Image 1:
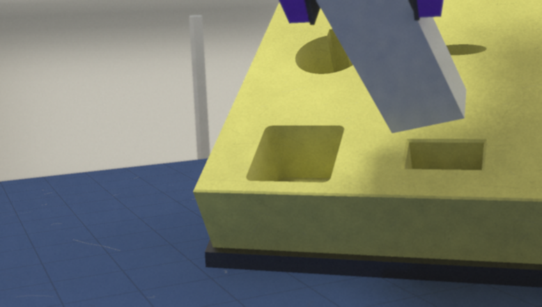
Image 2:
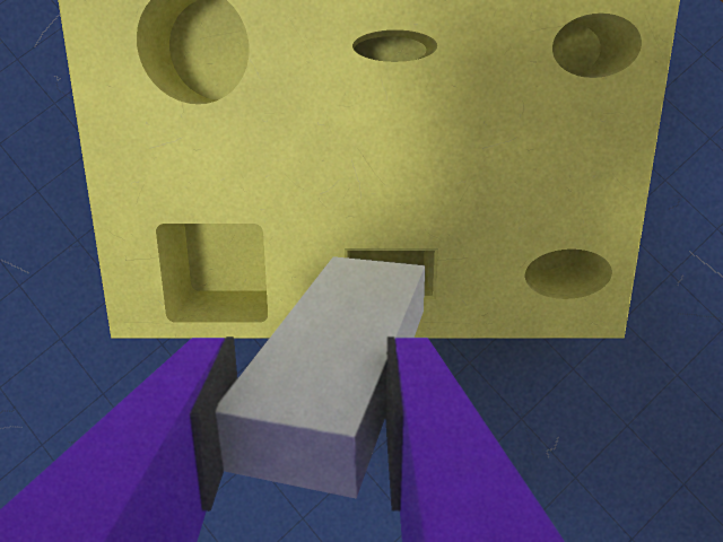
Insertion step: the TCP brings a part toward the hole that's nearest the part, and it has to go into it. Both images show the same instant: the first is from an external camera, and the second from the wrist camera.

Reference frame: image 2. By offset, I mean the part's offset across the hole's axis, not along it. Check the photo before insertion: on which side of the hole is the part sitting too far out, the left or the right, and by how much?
The left, 3.4 mm

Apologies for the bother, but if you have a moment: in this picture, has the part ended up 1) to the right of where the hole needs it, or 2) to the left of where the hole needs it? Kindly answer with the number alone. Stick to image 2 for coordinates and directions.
2

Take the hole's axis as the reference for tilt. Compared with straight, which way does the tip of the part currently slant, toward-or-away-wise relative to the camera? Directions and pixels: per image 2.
Toward the camera

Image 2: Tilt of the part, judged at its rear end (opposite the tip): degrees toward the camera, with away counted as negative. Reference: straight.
-5°

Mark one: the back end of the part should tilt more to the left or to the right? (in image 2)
right

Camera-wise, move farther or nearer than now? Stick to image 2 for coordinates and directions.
Farther

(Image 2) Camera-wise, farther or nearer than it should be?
Nearer
